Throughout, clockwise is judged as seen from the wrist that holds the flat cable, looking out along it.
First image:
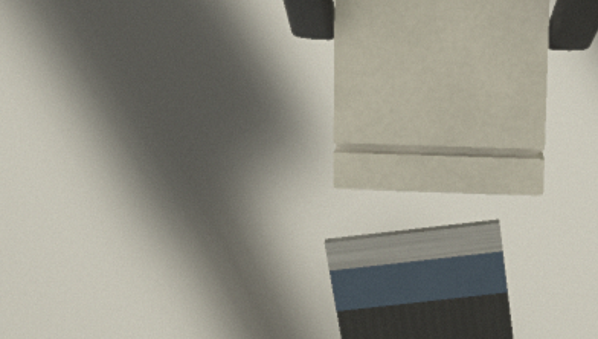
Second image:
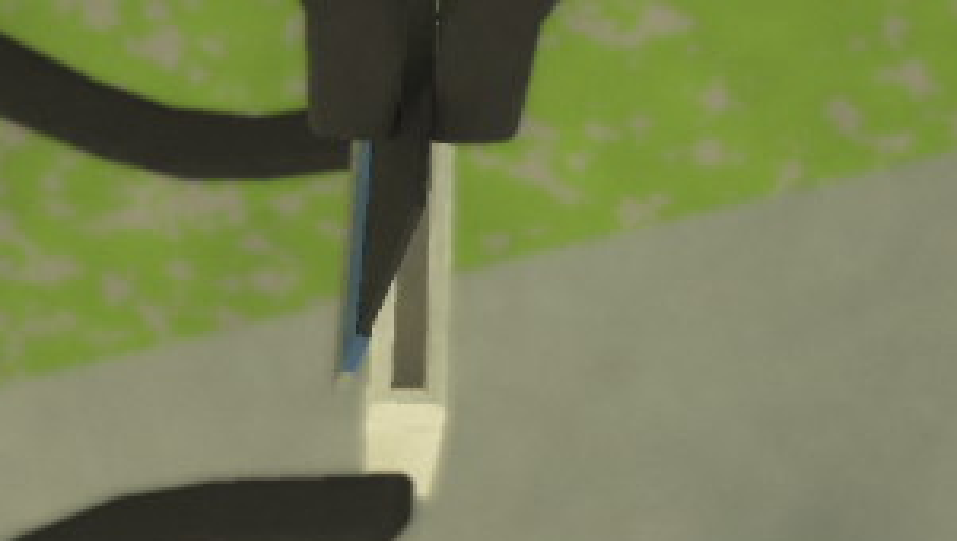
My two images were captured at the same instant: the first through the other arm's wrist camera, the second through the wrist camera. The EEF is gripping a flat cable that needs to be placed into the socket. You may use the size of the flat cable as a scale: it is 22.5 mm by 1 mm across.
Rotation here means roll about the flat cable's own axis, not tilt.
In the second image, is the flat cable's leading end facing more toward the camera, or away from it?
Away
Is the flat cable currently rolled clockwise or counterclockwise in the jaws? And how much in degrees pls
2.2 degrees clockwise
